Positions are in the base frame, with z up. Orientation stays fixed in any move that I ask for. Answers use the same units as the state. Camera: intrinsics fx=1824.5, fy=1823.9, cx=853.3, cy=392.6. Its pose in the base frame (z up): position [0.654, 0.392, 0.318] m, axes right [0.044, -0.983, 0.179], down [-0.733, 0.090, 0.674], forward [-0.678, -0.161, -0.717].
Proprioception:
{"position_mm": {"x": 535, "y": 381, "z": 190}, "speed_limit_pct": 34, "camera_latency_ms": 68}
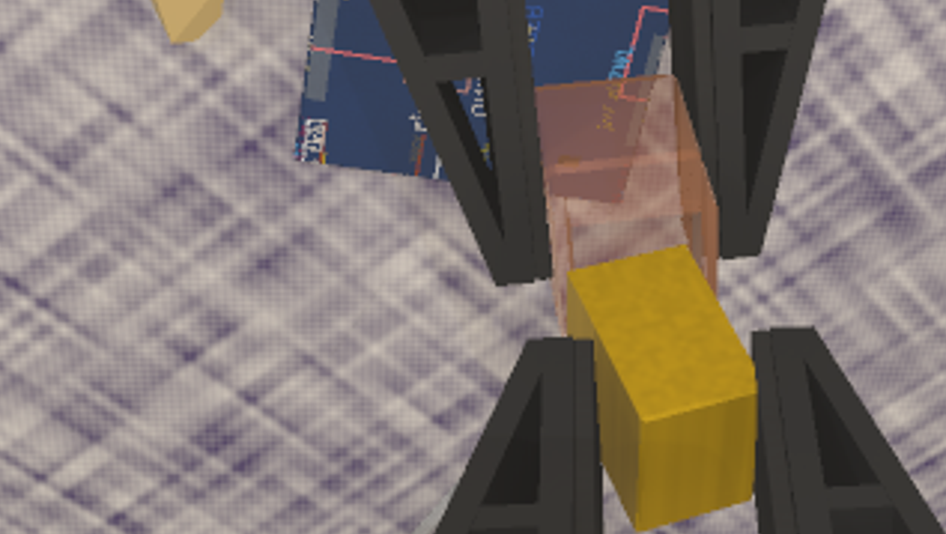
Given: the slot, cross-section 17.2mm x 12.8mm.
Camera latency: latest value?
68 ms
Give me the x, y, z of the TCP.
{"x": 535, "y": 381, "z": 190}
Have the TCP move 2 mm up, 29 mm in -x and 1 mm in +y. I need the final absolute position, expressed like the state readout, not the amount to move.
{"x": 506, "y": 382, "z": 192}
